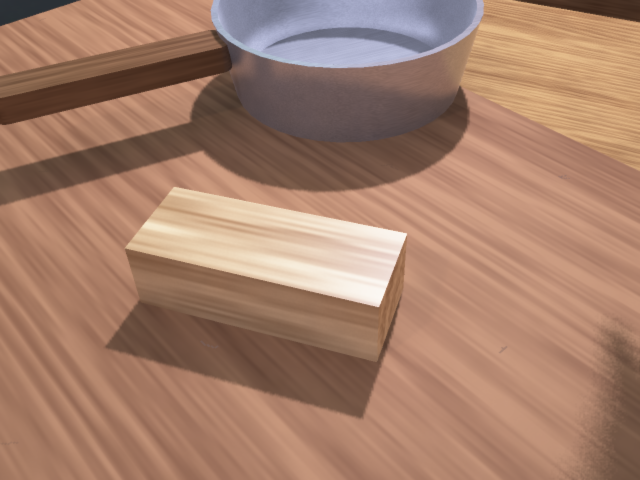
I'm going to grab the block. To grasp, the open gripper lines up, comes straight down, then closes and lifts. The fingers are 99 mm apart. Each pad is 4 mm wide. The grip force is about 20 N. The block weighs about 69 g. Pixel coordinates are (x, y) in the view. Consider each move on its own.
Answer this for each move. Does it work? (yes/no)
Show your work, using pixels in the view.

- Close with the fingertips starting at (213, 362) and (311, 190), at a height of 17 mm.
Way in: clear.
The fingers overlap it by 13 mm from their tips.
Width at the pads: 38 mm
Once gripped, the pads press on it head-on.
Weight: about 69 g
Center of mass: (269, 269), 1 mm horizontally from the middle of where it's gripped
The pads can hold that.
Answer: yes

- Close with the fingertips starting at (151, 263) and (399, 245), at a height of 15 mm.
Way in: a finger hits the block at (140, 240).
Answer: no

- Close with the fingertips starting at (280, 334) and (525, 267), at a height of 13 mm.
Way in: clear.
The fingers overlap it by 17 mm from their tips.
They only catch its edge, so the first finger pushes it aside.
Answer: no

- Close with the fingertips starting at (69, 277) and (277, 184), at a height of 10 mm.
Way in: clear.
The fingers overlap it by 20 mm from their tips.
They meet a corner or a slope.
That's too steep for friction to hold.
Answer: no

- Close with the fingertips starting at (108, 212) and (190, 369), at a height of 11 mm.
Way in: clear.
The fingers overlap it by 19 mm from their tips.
They meet a corner or a slope.
That's too steep for friction to hold.
Answer: no

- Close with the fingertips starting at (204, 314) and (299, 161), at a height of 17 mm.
Way in: clear.
The fingers overlap it by 13 mm from their tips.
Width at the pads: 40 mm
Once gripped, the pads press on it about 10° from head-on.
Weight: about 69 g
Center of mass: (269, 269), 13 mm horizontally from the middle of where it's gripped
The pads can hold that.
Answer: yes
